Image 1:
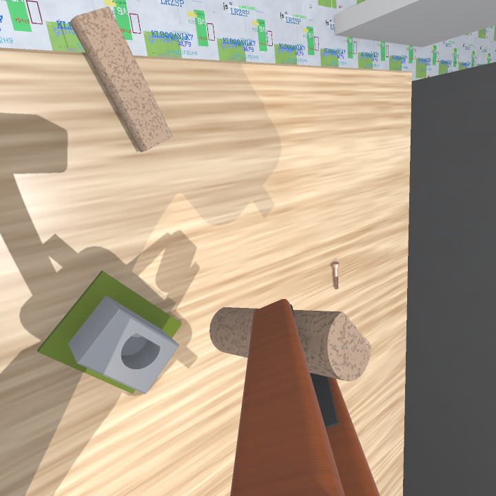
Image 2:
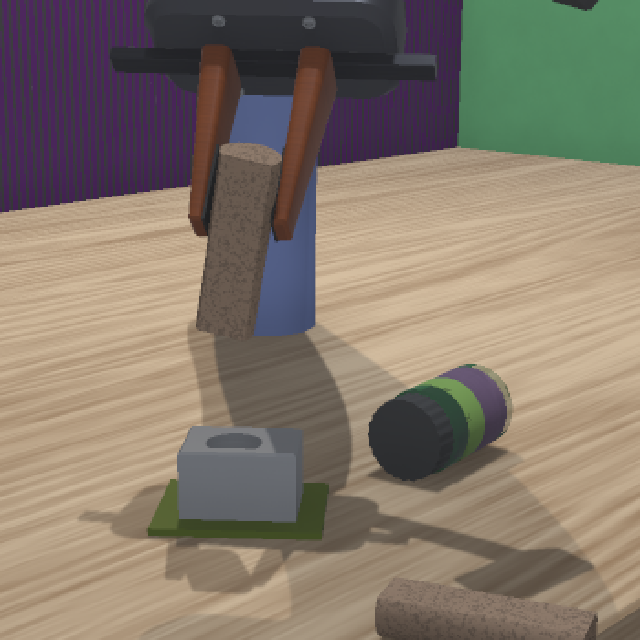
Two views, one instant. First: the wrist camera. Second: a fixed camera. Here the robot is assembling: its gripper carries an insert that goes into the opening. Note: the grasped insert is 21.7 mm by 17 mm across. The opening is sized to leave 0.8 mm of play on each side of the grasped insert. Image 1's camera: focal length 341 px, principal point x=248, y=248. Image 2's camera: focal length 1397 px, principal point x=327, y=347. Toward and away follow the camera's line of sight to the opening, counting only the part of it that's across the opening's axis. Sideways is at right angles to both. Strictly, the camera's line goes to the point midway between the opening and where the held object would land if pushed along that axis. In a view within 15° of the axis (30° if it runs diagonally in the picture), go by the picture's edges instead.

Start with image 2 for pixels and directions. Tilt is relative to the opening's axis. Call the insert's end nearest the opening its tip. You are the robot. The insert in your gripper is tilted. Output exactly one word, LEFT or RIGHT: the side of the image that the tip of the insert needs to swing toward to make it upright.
RIGHT
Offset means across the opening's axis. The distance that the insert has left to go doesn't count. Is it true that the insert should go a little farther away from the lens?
Yes
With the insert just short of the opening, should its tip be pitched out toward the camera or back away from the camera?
Out toward the camera
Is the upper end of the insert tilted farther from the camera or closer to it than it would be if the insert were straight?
closer
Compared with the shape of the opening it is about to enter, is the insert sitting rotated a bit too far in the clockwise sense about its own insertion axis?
Yes
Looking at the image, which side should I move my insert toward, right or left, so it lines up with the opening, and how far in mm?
Right, 2.9 mm
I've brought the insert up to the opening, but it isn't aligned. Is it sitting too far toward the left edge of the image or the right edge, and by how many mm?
The left edge, 2.9 mm
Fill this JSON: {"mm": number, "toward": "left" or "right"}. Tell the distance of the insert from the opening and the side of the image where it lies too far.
{"mm": 2.9, "toward": "left"}
